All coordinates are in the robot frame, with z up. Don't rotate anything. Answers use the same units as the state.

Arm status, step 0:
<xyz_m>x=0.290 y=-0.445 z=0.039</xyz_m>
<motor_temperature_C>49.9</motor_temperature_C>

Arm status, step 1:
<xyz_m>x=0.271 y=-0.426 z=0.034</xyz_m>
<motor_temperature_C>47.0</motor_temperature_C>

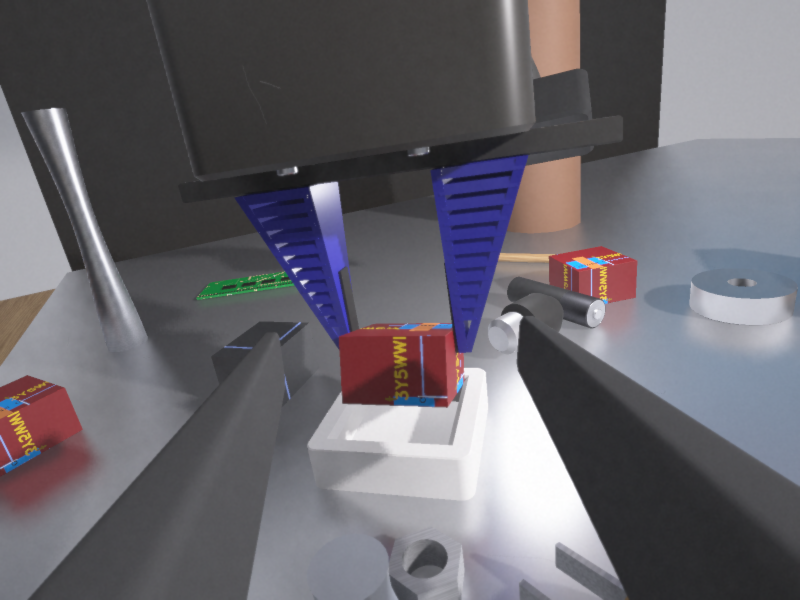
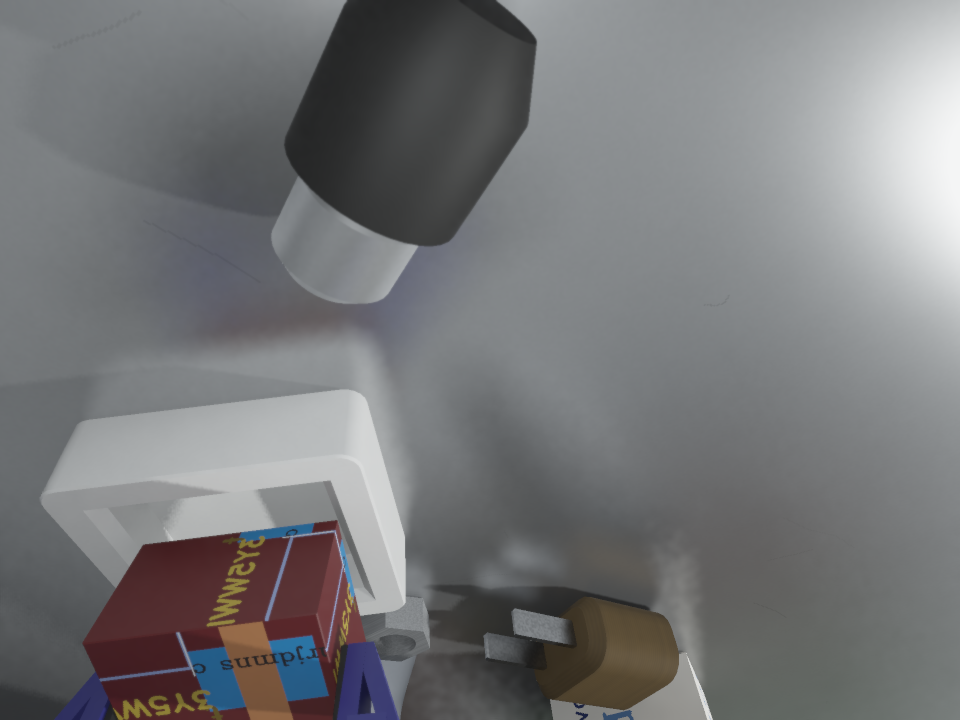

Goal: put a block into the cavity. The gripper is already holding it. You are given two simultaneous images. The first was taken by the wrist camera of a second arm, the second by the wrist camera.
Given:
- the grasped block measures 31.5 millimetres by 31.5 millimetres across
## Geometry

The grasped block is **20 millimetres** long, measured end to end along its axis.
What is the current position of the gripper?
x=0.271 y=-0.426 z=0.034

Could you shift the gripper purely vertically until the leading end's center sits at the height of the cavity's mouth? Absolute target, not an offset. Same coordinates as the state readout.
x=0.271 y=-0.426 z=0.027

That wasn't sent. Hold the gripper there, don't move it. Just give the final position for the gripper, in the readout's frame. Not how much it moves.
x=0.271 y=-0.426 z=0.034
